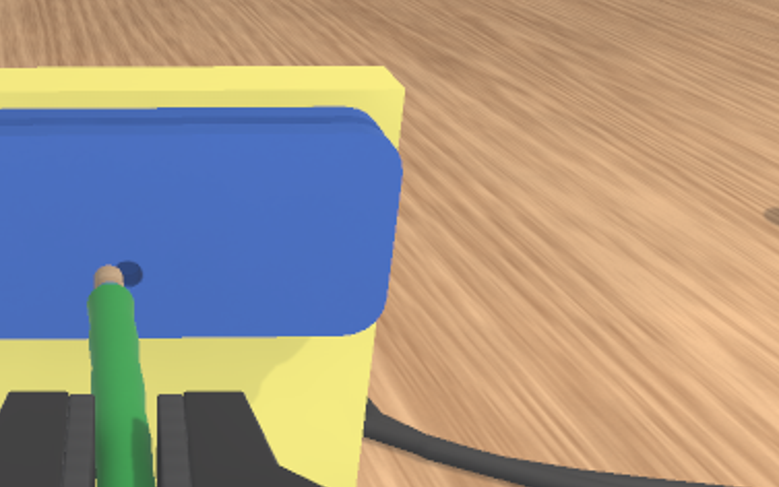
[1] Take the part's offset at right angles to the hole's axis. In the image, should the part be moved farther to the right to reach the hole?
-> Yes
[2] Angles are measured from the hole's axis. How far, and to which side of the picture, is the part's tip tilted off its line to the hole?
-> 2° to the left
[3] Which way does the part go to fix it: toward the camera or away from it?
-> Away from the camera, 4 mm.
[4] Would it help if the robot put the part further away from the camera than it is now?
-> Yes
